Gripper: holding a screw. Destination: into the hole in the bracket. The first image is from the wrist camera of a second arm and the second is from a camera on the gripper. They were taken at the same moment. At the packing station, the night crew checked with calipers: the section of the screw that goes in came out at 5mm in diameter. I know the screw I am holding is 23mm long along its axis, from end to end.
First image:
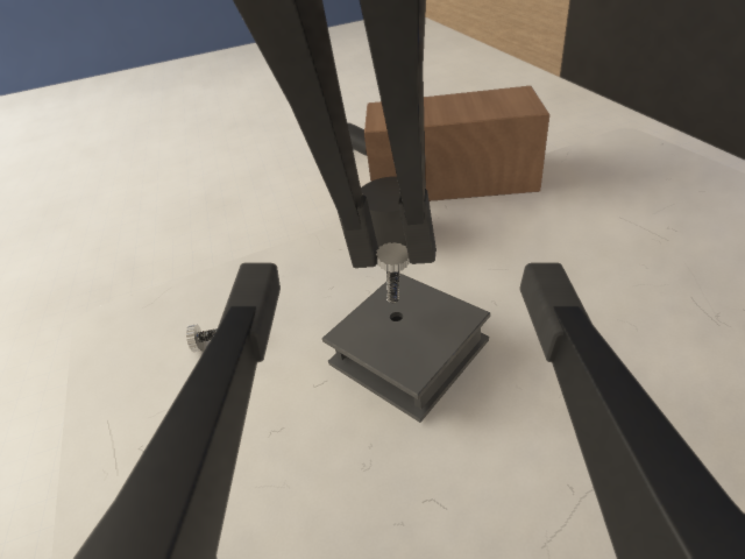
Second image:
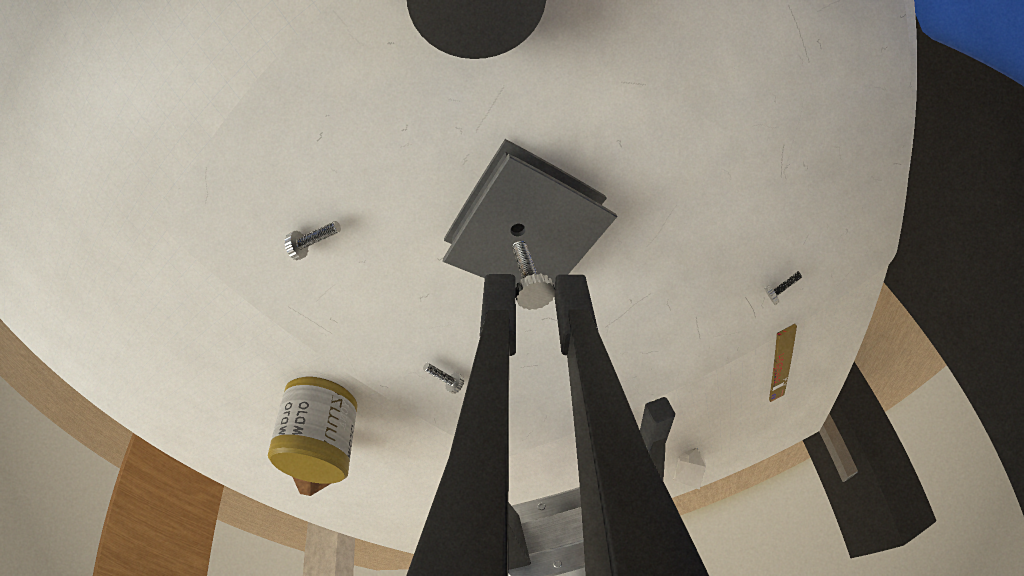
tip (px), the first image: (392, 298)
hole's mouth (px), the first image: (396, 316)
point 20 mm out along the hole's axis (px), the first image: (391, 278)
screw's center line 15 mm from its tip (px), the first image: (392, 270)
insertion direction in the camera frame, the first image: [0.12, 0.76, 0.64]
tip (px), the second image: (519, 246)
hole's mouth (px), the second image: (518, 230)
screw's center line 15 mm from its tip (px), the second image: (529, 276)
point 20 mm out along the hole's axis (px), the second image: (524, 264)
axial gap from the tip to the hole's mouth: 9.8 mm
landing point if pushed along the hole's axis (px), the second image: (516, 230)
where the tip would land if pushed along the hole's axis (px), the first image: (394, 316)

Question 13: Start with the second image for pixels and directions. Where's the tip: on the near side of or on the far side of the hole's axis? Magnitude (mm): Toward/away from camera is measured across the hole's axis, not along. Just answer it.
near side, 0.1 mm

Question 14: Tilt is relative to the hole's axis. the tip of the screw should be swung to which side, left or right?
right

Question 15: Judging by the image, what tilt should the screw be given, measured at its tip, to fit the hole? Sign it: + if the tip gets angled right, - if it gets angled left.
5°

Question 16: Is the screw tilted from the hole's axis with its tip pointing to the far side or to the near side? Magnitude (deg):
near side, 5 degrees

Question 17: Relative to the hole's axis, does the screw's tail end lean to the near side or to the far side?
far side

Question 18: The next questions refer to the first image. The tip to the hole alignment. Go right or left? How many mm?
right, 0.6 mm

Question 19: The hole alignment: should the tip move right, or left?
right
